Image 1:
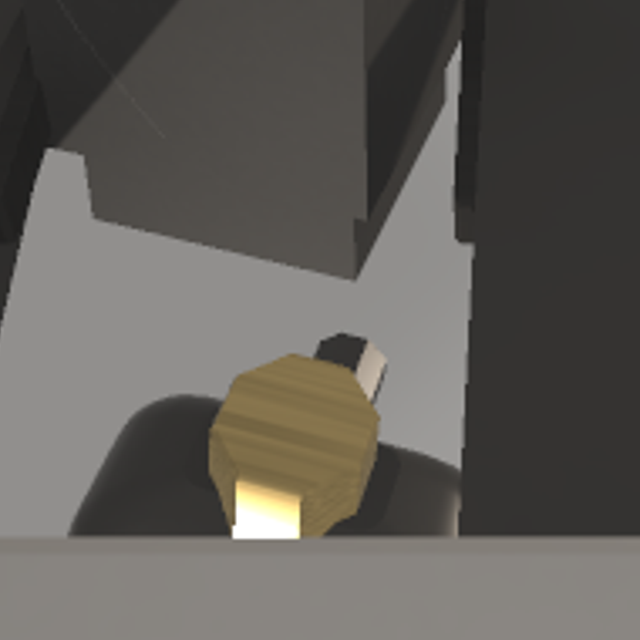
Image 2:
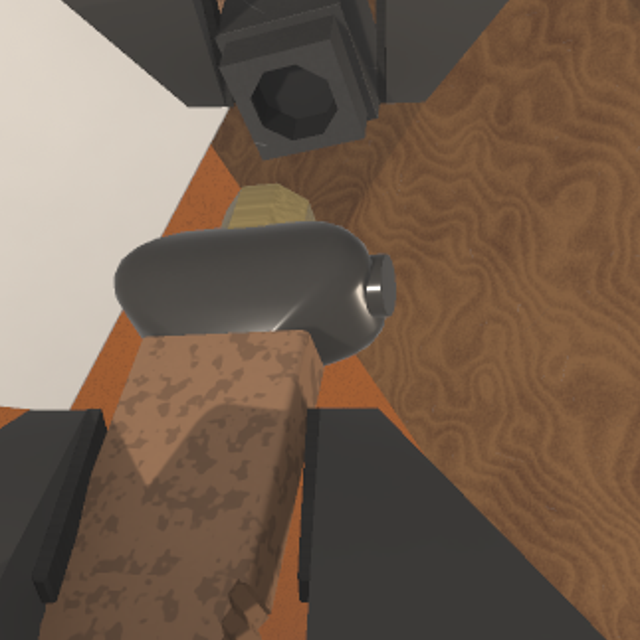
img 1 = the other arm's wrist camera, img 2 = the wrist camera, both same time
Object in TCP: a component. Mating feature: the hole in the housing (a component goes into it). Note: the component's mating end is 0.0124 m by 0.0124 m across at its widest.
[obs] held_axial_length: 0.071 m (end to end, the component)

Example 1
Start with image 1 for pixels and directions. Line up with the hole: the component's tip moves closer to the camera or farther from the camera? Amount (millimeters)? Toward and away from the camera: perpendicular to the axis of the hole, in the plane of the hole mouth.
0.1 mm farther
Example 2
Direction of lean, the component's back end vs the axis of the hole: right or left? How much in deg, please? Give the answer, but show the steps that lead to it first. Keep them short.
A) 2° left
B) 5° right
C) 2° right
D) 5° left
Tip at [296, 418]
10 mm back along its center line: [291, 495]
If it were straight, that would be at [301, 498]
The difference has a component of 9.8 px left
At about 12.31 px/mm, that's 9.8 / 12.31 = 0.8 mm
Its back end leans asin(0.8 / 10) = 5° that way, so its tip points right
Answer: D
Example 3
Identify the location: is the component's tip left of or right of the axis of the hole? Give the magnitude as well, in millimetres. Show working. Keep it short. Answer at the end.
Tip at [296, 418], hole at [279, 157]
Gap along the axis ≈ 27.4 mm
Pushed straight in, it lands at [280, 157]
Its miss has a component of 1.4 px right
Scale that way ≈ 14.57 px/mm
Offset = 1.4 / 14.57 = 0.1 mm
Answer: 0.1 mm right
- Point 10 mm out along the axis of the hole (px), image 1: [285, 260]
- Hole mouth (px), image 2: [294, 104]
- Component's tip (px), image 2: [274, 217]
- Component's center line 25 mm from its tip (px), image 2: [233, 352]
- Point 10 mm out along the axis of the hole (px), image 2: [287, 142]
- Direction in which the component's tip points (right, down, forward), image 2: [0.15, -0.80, 0.58]
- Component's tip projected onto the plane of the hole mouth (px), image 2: [294, 103]
